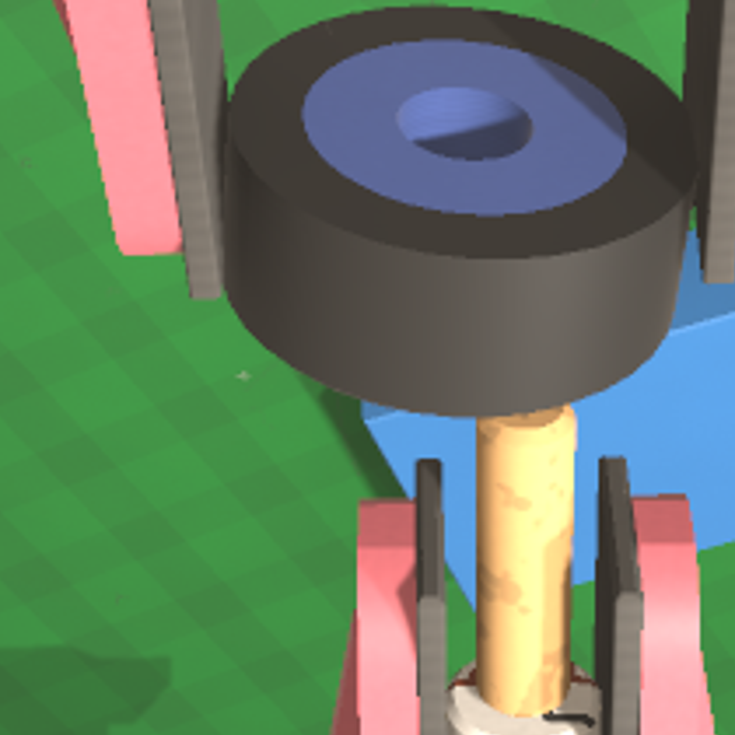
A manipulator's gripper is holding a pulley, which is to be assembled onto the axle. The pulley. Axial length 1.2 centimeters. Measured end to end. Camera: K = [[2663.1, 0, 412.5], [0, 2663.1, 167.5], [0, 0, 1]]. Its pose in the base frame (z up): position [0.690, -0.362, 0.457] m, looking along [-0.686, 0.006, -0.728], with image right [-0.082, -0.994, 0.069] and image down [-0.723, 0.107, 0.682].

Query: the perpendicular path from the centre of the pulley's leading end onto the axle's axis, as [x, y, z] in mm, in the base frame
[-0.4, -4.9, 0.3]
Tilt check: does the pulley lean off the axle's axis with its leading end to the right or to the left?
left
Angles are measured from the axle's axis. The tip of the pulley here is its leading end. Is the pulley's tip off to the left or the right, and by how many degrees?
The left, 6°
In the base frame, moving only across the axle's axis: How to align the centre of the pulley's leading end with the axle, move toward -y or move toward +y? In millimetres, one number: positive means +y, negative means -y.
-4.9
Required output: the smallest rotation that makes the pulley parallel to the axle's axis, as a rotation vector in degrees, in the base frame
[2, 3, 5]
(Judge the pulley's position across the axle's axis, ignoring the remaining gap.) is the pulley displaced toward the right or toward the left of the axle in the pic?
toward the left
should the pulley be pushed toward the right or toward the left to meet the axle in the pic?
toward the right
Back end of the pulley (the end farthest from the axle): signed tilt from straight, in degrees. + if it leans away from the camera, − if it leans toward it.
-3°
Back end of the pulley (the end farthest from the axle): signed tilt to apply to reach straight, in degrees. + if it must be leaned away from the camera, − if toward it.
3°
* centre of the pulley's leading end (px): [447, 283]
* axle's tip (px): [525, 407]
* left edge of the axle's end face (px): [488, 407]
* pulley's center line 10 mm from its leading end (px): [462, 147]
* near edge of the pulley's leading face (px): [442, 425]
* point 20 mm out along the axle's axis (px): [528, 132]
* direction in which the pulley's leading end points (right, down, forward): [-0.09, 0.84, 0.54]
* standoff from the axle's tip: 9.4 mm
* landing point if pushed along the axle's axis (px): [448, 408]
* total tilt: 6°
